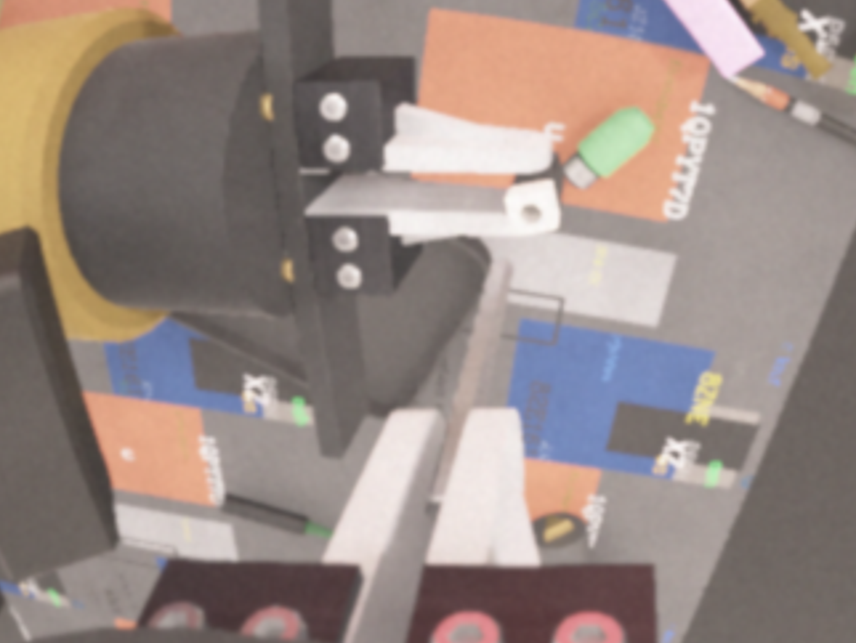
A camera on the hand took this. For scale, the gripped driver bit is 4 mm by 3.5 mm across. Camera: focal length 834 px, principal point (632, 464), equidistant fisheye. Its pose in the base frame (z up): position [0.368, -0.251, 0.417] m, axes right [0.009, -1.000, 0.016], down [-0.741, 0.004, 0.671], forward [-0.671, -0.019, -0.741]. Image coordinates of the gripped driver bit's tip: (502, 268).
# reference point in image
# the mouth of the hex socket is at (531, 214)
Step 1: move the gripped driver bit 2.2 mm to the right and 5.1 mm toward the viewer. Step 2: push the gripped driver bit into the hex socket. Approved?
No. Swing the gripped driver bit's rear end 5° away from the viewer, pivoting on its tip. Twist it 6° anticlockwise, as seen from its rear end. Then make that move, and slide it straight in.
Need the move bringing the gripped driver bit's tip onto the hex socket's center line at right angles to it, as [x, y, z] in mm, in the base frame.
[4.2, -3.7, -0.2]
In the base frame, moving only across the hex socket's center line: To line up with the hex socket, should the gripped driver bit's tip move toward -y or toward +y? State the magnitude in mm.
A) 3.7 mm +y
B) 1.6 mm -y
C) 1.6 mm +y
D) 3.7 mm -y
D
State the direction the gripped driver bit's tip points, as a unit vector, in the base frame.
[-0.14, 0.03, -0.99]
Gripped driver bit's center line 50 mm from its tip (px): (462, 434)
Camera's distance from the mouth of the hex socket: 14.4 cm
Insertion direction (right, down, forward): [-0.01, -0.63, 0.78]
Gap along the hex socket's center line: 12.6 mm
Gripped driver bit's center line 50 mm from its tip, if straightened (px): (448, 464)
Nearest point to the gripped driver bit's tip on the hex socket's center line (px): (523, 243)
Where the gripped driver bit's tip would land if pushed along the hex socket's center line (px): (511, 237)
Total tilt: 5°
